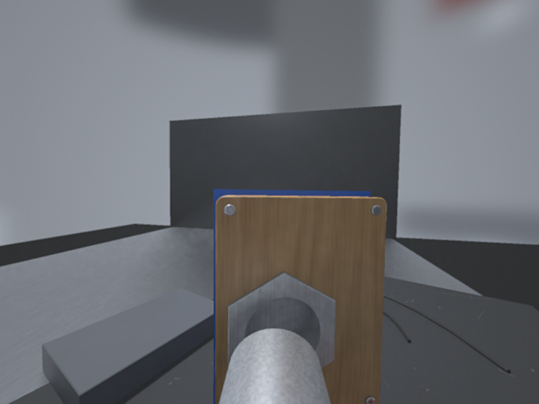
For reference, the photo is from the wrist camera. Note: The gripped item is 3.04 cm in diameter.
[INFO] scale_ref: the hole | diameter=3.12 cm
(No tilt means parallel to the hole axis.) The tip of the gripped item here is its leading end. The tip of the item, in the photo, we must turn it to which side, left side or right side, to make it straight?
left
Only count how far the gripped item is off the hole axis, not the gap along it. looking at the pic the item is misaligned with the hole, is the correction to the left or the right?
to the right
